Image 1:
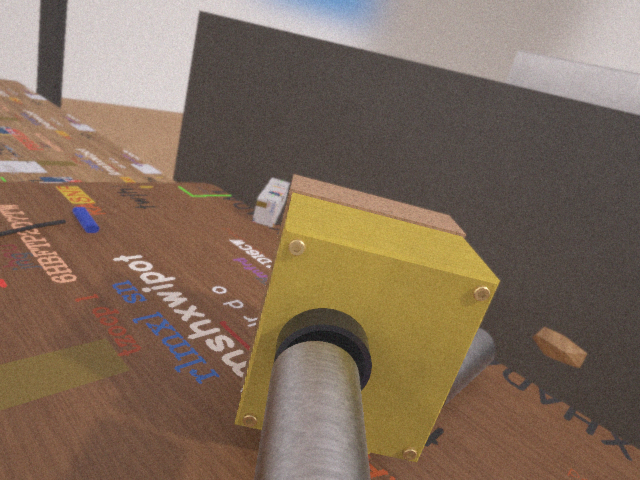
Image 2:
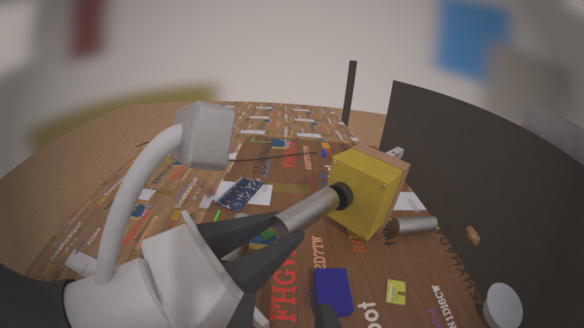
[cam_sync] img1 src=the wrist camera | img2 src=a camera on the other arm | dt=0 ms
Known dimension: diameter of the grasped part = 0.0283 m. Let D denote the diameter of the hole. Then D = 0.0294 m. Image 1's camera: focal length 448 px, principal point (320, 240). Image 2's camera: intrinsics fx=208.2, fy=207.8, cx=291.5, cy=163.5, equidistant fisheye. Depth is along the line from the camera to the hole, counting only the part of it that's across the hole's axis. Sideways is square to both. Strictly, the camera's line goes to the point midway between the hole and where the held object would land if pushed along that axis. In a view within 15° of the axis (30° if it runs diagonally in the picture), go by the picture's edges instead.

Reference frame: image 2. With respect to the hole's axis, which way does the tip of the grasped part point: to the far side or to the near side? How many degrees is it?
Near side, 1.5°

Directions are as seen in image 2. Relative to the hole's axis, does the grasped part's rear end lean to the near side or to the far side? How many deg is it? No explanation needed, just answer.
Far side, 1.5°

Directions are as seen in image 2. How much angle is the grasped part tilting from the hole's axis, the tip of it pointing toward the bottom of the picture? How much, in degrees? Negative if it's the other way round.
-1.0

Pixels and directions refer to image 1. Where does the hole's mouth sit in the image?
(322, 367)

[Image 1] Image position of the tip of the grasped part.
(315, 377)

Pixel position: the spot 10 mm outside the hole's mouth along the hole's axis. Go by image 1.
(322, 386)

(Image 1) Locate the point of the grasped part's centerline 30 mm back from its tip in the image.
(312, 455)

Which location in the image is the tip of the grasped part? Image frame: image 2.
(329, 198)

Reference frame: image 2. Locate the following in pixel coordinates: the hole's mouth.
(336, 198)

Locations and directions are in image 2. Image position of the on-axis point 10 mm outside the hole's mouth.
(331, 201)

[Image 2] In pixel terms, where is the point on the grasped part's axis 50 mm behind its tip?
(299, 217)

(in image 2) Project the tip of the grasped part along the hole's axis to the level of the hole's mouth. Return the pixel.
(334, 194)

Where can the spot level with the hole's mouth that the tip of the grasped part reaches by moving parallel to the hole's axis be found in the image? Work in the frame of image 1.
(315, 358)

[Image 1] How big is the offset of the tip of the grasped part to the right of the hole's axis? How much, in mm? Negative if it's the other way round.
-2.6
